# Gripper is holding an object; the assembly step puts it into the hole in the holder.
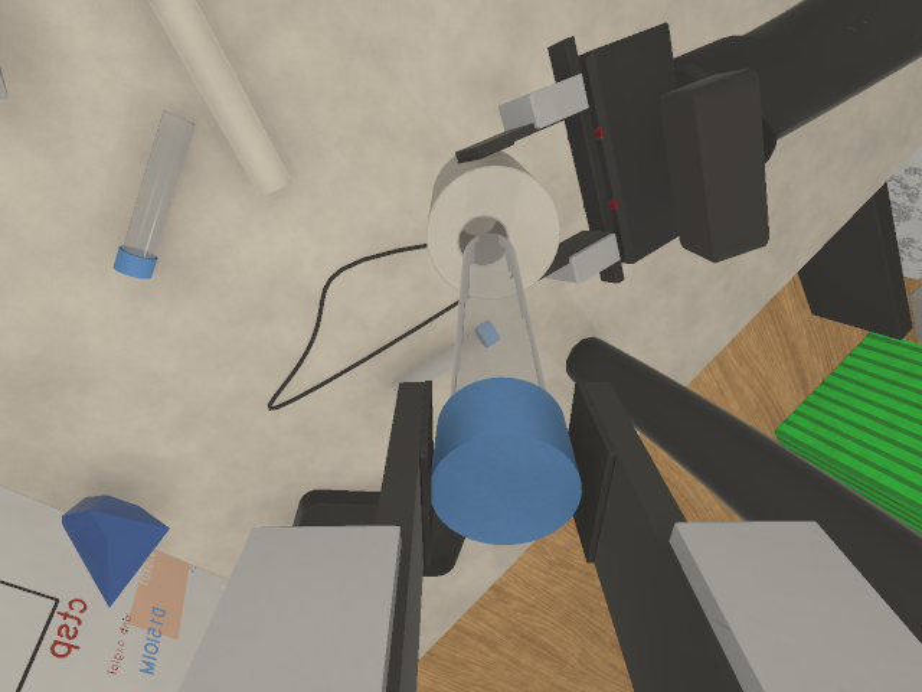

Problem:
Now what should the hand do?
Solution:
Swing the object's back end 3 degrees right, pivoting on its leading end. Move the object 1 mm left and 2 mm away from the camera. Then slide it straight in.
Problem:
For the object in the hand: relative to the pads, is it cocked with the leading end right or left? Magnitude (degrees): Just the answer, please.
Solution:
3 degrees right
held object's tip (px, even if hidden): (489, 258)
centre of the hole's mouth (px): (483, 242)
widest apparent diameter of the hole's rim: 50 px
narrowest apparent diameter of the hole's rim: 48 px
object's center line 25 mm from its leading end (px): (491, 285)
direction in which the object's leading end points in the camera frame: [0.03, -0.48, 0.88]
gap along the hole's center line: 28 mm
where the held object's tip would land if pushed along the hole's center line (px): (484, 237)
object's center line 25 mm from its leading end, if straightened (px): (495, 283)
